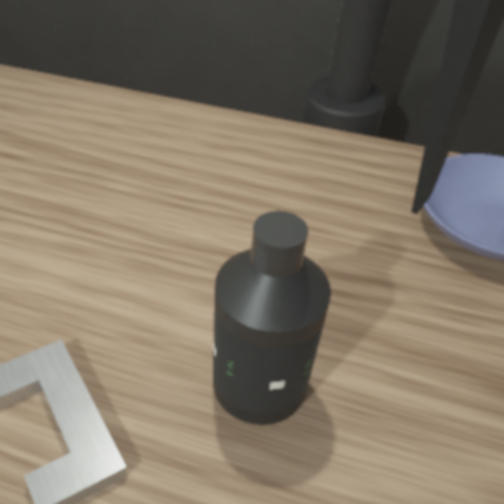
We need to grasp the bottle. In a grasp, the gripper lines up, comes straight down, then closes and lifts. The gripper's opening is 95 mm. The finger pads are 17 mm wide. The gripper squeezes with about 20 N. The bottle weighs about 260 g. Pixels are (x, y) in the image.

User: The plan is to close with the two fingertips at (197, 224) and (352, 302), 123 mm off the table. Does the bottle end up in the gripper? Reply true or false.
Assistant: true
